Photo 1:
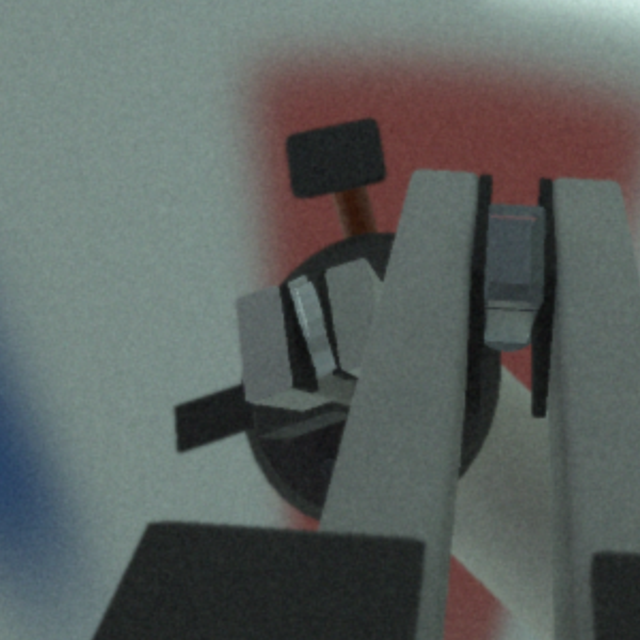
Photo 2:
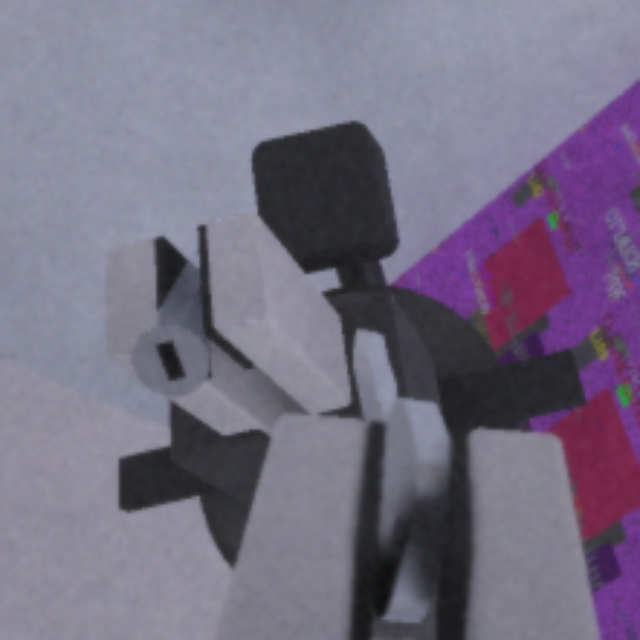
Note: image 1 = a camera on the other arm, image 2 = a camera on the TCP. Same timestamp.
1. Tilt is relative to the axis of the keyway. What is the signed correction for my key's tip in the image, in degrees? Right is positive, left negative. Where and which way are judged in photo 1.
-10.5°
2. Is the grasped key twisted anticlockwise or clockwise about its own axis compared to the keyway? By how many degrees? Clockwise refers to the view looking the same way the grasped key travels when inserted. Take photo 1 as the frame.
Clockwise, 29.7°
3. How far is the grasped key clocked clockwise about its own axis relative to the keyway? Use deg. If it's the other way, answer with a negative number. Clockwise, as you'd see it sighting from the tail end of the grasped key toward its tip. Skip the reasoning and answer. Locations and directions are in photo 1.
29.7
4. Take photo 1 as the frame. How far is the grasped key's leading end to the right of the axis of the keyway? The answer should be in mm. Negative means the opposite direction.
-31.7
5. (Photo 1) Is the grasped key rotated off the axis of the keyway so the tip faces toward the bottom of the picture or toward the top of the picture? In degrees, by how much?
Down, 0.5°
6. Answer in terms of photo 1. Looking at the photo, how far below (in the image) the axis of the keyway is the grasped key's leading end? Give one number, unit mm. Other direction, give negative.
-2.4
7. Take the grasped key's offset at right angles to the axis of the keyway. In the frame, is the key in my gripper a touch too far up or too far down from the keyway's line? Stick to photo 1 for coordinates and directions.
up
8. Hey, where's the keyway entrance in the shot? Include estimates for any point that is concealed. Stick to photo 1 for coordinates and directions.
[507, 305]
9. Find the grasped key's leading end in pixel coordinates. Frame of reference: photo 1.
[308, 297]
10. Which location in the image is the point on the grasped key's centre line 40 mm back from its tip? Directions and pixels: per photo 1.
[311, 326]
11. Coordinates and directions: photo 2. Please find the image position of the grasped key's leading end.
[364, 336]
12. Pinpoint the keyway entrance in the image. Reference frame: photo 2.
[170, 361]
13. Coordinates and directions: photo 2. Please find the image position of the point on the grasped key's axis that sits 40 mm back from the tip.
[406, 503]
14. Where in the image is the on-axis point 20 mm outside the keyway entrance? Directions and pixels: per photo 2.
[132, 435]
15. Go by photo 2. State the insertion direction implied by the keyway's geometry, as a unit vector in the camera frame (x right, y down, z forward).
[0.05, -0.27, 0.96]
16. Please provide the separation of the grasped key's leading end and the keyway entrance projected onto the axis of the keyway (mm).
9.3 mm
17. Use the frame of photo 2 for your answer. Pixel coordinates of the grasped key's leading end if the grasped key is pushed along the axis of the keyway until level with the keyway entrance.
[369, 306]
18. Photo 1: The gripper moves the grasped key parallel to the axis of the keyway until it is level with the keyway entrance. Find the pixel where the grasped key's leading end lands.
[296, 287]
